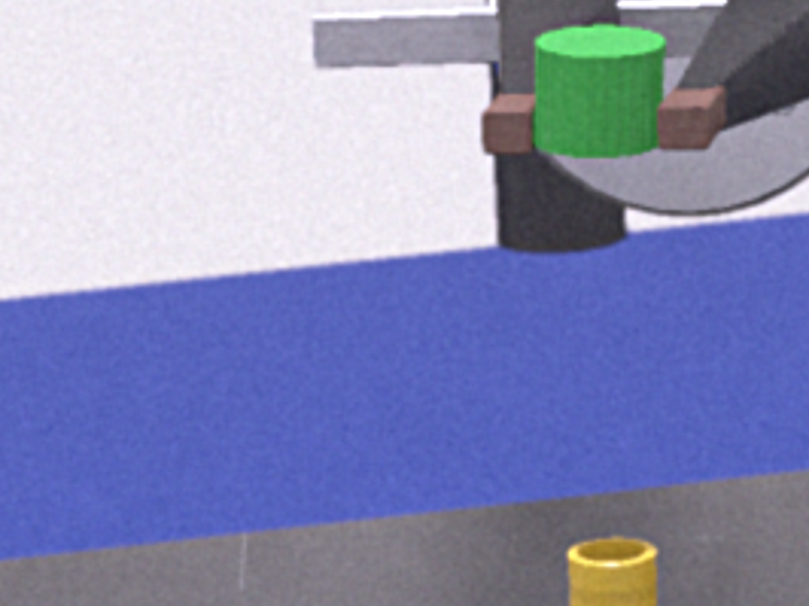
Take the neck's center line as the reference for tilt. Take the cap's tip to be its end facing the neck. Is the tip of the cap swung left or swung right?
It's swung left.

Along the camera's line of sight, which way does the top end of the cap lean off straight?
Toward the camera

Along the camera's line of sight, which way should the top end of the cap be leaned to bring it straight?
Away from the camera
